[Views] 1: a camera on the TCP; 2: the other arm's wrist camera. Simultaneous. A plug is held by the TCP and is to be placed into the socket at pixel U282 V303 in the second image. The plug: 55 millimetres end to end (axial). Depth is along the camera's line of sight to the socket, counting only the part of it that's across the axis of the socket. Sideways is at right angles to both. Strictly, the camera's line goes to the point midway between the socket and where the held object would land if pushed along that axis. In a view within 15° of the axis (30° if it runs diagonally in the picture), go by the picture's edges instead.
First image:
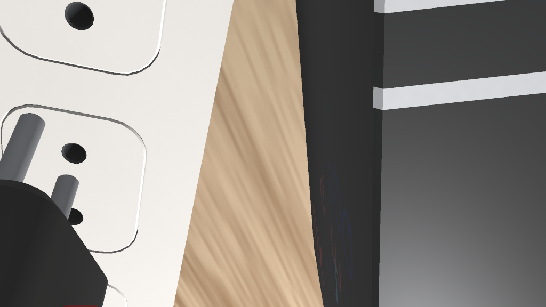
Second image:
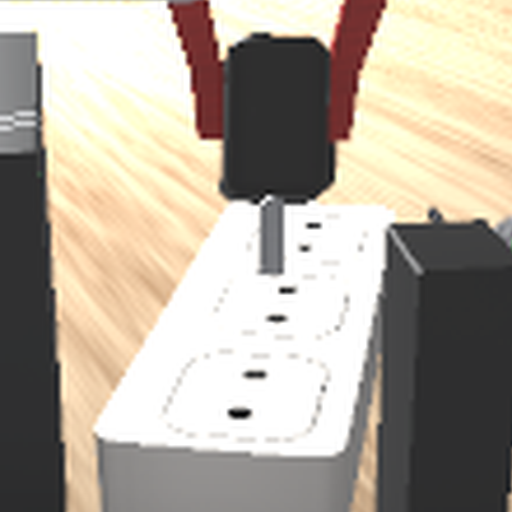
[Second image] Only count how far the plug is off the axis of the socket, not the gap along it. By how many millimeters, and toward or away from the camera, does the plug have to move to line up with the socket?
19.3 mm away from the camera.
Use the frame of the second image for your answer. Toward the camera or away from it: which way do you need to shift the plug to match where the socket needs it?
Away
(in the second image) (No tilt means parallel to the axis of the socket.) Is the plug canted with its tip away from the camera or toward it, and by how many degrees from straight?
Tip toward the camera, 22°
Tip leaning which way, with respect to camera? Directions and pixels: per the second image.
Toward the camera.
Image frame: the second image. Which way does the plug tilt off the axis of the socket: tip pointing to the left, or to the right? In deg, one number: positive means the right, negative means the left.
-1
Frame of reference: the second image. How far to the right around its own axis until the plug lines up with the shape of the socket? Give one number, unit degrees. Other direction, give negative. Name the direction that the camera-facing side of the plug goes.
-14
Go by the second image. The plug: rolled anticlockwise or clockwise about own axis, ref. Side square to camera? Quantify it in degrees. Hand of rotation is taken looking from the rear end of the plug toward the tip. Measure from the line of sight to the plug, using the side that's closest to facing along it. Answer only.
Anticlockwise, 5°
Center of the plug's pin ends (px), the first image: (52, 151)
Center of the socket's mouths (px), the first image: (72, 186)
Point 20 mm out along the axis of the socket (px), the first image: (42, 242)
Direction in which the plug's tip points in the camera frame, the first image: [0.02, -0.80, 0.60]
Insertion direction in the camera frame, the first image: [-0.04, -0.52, 0.85]
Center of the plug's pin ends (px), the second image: (269, 275)
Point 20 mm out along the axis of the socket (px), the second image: (282, 230)
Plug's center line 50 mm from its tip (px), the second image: (274, 67)
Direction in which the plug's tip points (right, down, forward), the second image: [-0.02, 1.00, -0.03]
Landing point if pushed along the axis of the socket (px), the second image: (270, 334)
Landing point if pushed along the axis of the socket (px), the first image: (76, 115)
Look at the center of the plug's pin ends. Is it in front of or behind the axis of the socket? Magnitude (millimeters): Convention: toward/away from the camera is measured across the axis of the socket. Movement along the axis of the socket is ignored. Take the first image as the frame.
In front, 18.2 mm
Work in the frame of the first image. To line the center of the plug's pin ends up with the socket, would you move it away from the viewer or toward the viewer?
Away
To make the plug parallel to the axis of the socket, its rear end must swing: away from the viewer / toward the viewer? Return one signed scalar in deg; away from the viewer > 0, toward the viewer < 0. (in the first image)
-20
